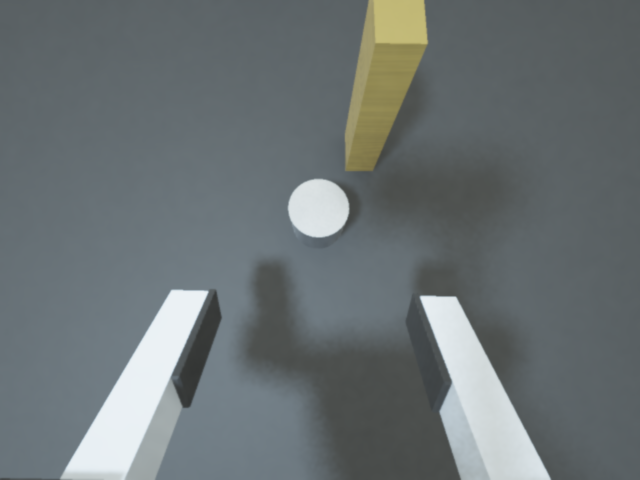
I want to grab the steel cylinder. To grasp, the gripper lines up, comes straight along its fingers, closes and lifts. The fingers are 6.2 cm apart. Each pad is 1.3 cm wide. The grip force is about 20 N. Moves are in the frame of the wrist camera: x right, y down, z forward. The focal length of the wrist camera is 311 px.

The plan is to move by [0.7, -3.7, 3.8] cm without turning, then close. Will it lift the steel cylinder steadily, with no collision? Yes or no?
Yes

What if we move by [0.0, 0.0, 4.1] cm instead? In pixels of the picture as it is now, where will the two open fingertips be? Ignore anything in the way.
[248, 285] and [383, 288]

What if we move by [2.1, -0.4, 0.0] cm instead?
[282, 292] and [470, 296]

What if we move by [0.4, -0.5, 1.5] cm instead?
[243, 280] and [407, 284]

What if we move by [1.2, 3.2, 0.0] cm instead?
[255, 399] and [443, 403]
